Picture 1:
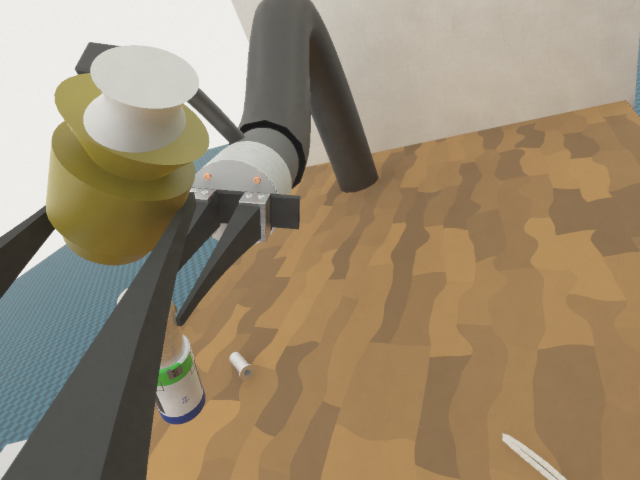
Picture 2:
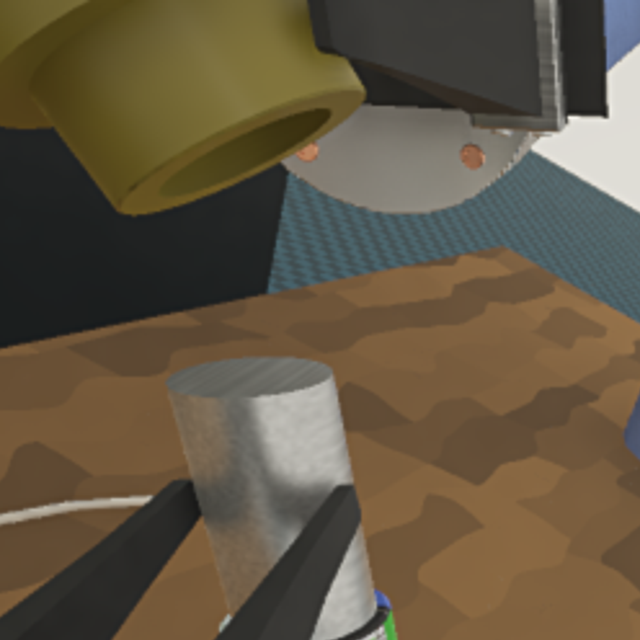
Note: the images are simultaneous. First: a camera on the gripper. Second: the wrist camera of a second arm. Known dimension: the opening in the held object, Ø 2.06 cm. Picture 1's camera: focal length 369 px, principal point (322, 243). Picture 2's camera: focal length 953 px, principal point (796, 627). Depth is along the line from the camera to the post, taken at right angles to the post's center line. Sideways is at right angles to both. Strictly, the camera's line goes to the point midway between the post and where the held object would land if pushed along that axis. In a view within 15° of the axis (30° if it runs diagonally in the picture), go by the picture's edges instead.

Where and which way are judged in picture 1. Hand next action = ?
Tilt the held object's back end 20 degrees to the left and 20 degrees away from the viewer, pivoting on its leading end. Move the held object 2.7 mm to the right and 9.2 mm toward the viewer. Then guide it straight on.
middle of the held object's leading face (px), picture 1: (110, 233)
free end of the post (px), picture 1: (143, 297)
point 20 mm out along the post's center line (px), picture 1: (129, 258)
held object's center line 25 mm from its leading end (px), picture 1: (123, 183)
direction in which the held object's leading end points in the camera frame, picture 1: [-0.50, 0.63, 0.59]
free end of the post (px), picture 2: (251, 376)
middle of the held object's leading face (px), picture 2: (247, 153)
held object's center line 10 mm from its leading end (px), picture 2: (183, 57)
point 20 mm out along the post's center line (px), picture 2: (212, 207)
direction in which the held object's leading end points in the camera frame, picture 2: [0.43, 0.79, 0.44]
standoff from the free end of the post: 26.5 mm
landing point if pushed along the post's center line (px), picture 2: (297, 391)
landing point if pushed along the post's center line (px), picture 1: (131, 285)
